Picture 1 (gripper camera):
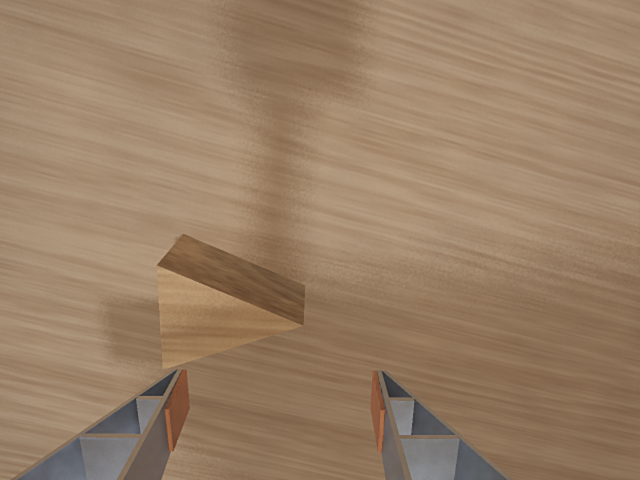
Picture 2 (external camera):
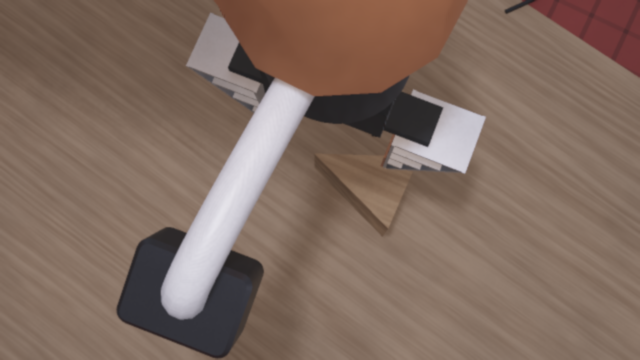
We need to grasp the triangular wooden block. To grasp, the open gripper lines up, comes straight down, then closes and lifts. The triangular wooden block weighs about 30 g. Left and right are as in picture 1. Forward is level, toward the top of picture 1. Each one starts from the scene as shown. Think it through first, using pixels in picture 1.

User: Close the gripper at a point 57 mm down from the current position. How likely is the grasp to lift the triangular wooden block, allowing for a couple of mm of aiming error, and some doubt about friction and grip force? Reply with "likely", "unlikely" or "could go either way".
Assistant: Open fingertips: (220, 310) and (356, 311)
Their height above the table: 11 mm
Way in: a finger hits the triangular wooden block at (207, 355).
Answer: unlikely

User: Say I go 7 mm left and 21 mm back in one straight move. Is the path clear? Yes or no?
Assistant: Path of the gripper's tip: (280, 389) to (261, 440)
Height above the table: 68 mm to 68 mm
Nothing is in the way.
Answer: Yes

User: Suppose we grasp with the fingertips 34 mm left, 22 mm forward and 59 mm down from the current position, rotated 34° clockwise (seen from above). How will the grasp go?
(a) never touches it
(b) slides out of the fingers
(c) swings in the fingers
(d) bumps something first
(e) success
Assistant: Open fingertips: (147, 227) and (268, 301)
Their height above the table: 9 mm
Way in: a finger hits the triangular wooden block at (262, 338).
Answer: d
